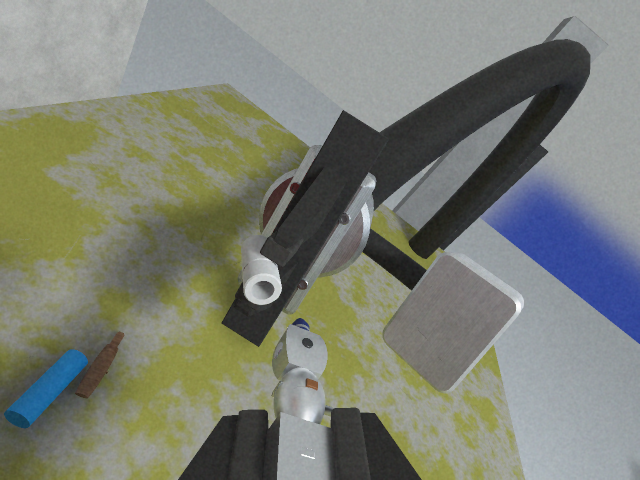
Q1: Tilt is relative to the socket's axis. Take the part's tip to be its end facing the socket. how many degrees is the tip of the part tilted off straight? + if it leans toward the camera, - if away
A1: -2°

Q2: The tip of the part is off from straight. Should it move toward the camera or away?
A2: toward

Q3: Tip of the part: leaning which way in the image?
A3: Right

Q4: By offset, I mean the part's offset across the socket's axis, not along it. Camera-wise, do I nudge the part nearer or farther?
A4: nearer

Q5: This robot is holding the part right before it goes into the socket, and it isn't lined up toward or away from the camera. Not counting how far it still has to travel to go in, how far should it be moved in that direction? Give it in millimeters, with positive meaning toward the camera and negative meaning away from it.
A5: +12 mm

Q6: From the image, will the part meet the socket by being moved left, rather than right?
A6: Yes
